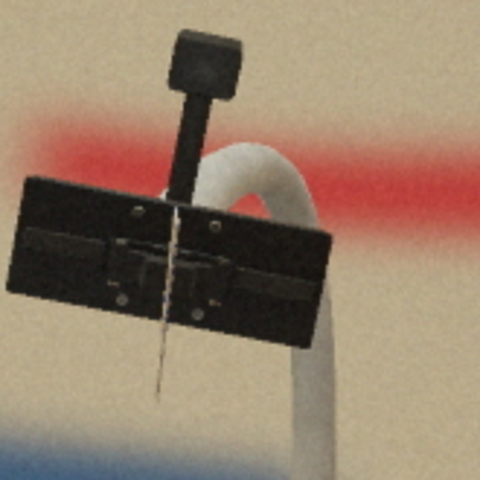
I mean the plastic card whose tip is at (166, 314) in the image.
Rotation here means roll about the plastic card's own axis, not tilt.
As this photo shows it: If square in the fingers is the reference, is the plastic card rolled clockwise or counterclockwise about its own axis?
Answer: counterclockwise
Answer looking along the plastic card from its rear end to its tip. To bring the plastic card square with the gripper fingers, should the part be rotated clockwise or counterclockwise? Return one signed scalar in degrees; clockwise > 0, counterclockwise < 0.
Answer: -4
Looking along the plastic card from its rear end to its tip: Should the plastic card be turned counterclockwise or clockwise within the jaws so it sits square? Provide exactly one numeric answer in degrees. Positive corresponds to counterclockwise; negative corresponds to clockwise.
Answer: +4
